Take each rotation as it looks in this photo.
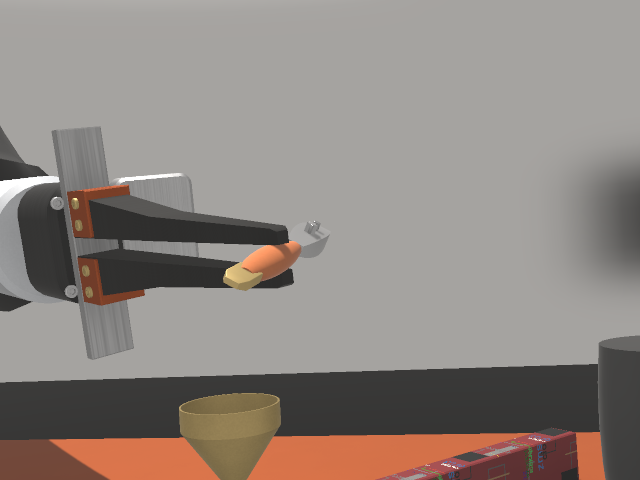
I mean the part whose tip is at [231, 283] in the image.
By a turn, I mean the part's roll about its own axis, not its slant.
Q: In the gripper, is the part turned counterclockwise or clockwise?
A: clockwise
